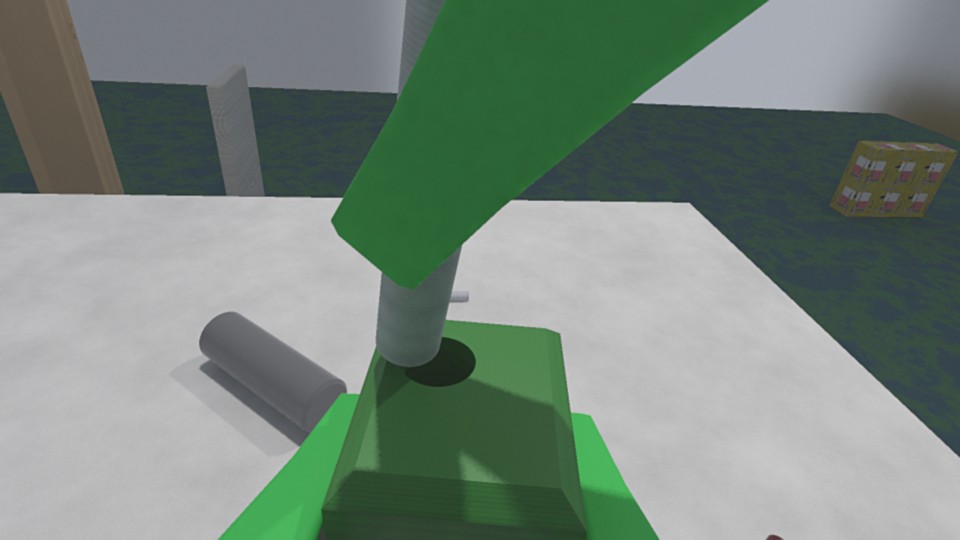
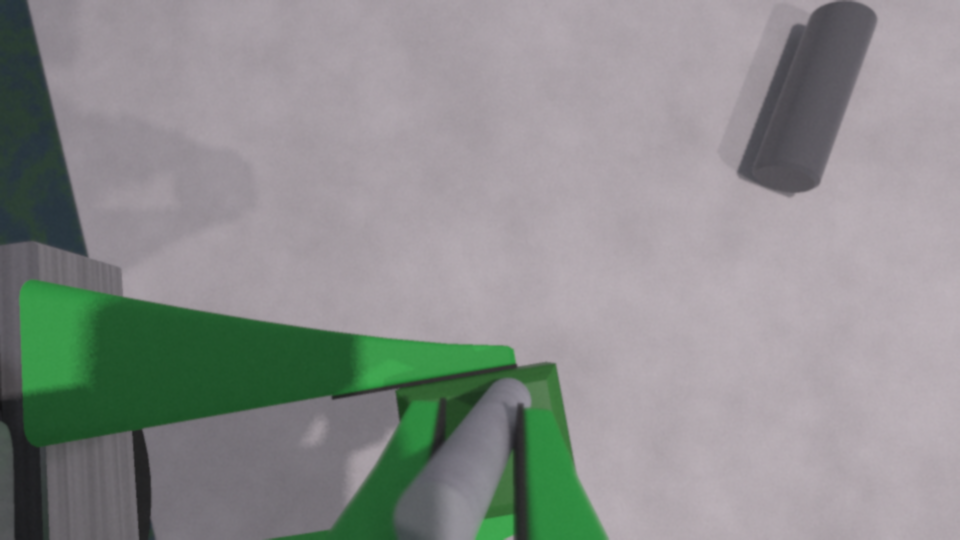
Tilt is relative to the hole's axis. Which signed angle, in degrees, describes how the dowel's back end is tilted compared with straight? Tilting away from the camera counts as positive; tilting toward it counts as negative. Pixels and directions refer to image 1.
-13°

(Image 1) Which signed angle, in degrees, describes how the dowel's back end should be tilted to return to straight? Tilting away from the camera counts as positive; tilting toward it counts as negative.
+13°

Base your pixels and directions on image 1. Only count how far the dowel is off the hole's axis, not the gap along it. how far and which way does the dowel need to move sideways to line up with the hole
3.2 mm right

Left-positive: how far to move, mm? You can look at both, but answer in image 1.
-3.2 mm

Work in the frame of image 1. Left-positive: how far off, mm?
3.2 mm

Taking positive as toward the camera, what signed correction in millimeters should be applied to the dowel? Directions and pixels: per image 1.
+1.3 mm

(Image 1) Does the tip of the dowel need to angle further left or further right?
Further right

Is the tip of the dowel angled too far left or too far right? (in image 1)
Too far left

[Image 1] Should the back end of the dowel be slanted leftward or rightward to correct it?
It should be slanted leftward.
